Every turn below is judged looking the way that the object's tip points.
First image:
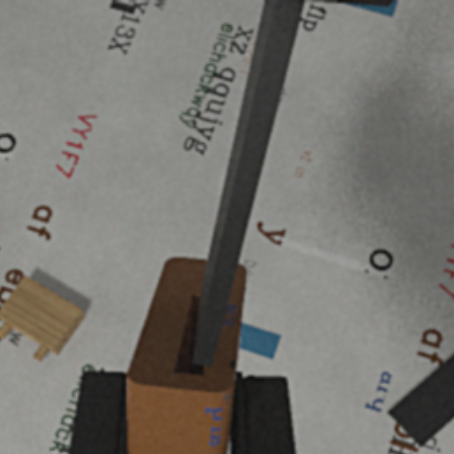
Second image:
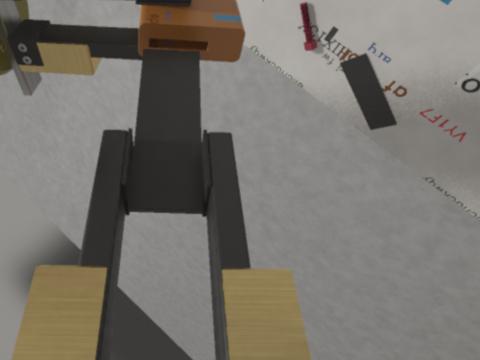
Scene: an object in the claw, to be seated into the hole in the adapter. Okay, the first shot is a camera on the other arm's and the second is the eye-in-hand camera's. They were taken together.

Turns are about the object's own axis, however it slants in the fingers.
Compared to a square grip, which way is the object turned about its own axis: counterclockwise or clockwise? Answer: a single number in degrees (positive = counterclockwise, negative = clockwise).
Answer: 0
